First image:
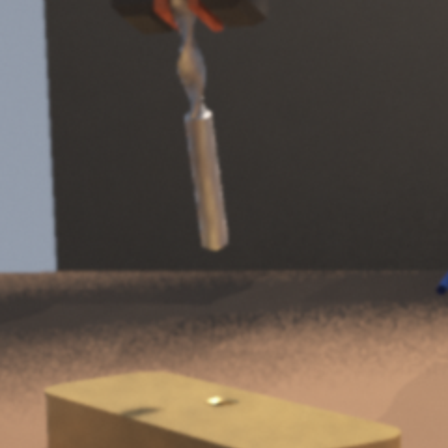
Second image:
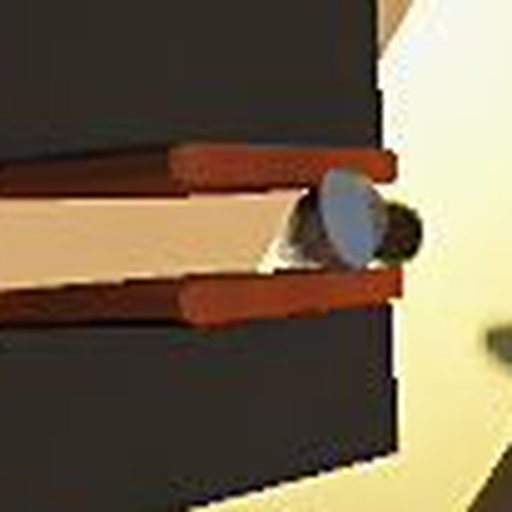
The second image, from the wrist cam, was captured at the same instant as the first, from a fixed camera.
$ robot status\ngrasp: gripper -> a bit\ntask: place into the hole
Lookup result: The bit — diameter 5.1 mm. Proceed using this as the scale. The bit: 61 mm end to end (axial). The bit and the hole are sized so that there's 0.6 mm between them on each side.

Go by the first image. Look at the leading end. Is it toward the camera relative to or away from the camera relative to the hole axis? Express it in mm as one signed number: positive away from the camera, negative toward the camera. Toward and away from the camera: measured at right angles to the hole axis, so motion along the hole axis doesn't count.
+0.5
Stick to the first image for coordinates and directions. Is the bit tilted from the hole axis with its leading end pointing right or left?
Right
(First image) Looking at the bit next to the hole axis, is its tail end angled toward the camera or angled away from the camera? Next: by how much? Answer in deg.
17.2 deg toward
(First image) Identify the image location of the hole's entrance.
x=221, y=402
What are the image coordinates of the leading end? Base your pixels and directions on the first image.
x=215, y=245
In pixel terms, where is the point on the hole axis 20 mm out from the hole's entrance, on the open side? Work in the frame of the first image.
x=219, y=304
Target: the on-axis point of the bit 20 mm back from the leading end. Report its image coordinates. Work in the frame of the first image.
x=202, y=150
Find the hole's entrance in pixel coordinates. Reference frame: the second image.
x=391, y=234
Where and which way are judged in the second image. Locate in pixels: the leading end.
x=304, y=242
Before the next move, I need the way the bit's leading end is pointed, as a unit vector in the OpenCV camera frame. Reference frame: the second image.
[-0.05, -0.07, 1.00]
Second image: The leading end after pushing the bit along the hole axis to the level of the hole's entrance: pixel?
x=388, y=239
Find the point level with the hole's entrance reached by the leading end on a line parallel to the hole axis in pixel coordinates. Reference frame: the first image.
x=219, y=401
